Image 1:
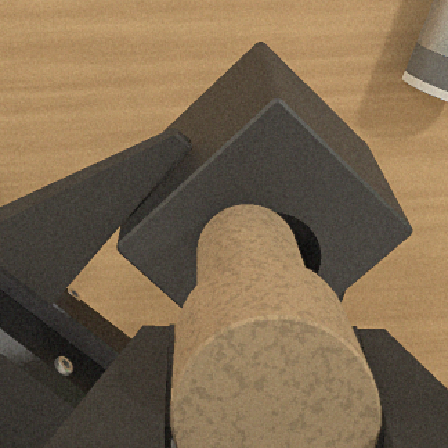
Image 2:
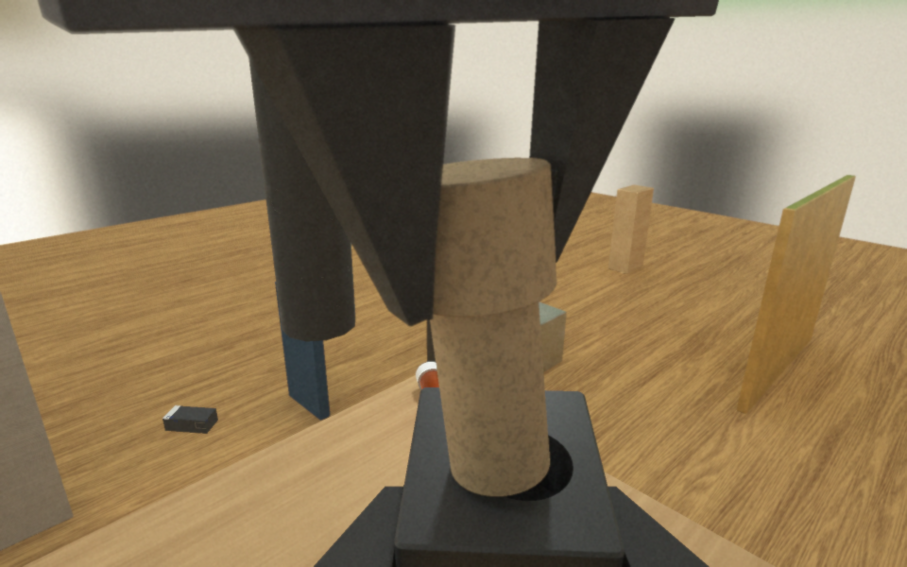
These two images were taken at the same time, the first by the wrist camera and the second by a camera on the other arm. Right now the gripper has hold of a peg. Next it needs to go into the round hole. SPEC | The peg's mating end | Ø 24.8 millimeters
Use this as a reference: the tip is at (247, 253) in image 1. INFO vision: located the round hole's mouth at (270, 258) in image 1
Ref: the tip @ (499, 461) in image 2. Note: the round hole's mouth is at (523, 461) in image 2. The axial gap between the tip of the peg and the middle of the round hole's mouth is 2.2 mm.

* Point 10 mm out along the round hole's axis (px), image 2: (525, 431)
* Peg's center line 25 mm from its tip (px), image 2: (490, 373)
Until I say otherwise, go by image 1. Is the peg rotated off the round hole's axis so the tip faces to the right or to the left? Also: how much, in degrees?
1° left
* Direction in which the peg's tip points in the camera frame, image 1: [0.01, -0.08, 1.00]
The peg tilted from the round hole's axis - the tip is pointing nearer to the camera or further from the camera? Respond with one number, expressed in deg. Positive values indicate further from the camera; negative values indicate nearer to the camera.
9
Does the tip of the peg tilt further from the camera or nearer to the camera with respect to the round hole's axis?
Further
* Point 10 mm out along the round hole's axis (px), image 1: (274, 280)
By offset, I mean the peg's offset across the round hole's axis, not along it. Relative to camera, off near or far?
Near
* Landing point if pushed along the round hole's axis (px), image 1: (246, 249)
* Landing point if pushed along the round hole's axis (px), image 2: (499, 468)
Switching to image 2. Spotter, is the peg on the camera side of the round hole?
Yes
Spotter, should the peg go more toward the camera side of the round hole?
No
